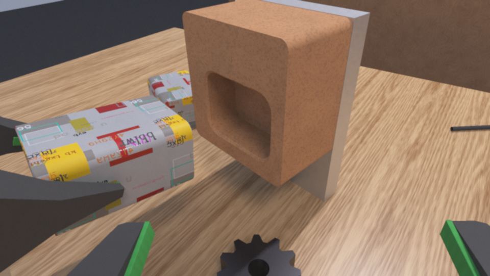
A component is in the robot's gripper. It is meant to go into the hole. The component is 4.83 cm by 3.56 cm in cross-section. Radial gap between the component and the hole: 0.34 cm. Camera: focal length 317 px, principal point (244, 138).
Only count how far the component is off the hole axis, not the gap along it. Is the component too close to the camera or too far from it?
Too far

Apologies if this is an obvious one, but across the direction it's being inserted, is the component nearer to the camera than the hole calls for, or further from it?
further

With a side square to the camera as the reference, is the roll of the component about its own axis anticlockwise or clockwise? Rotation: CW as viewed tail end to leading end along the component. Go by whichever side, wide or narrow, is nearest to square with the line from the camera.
Clockwise

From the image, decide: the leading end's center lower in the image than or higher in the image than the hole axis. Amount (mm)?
Higher, 5.0 mm

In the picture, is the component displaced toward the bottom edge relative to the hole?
No

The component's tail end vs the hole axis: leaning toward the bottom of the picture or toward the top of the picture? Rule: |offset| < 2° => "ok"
Up

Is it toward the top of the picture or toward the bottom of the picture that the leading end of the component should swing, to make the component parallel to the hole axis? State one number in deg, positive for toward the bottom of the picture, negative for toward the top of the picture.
-6

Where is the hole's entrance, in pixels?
(235, 116)

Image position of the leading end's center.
(171, 135)

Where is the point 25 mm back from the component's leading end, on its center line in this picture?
(127, 149)

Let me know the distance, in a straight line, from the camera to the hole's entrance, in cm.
18.8 cm

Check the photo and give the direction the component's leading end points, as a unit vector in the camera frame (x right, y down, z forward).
[0.77, -0.29, 0.56]

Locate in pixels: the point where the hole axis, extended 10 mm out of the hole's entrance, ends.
(222, 122)

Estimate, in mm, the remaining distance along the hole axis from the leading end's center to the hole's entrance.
36.4 mm

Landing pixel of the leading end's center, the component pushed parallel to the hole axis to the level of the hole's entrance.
(221, 113)

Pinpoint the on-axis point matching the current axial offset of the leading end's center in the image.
(183, 140)

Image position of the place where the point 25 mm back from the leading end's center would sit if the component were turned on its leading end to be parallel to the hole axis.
(129, 154)

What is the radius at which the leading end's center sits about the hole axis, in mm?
13.3 mm

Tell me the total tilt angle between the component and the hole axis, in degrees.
6°
